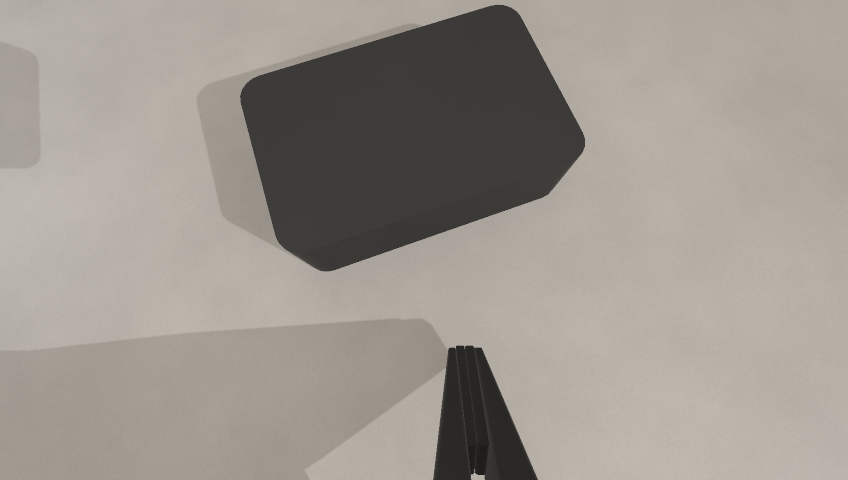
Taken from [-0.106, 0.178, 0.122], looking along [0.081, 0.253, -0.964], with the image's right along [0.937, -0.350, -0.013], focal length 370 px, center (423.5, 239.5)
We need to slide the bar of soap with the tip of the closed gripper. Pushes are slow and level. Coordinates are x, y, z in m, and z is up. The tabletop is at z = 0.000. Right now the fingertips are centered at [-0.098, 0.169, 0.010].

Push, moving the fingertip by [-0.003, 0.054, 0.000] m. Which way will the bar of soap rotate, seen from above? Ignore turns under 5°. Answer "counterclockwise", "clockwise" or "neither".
clockwise
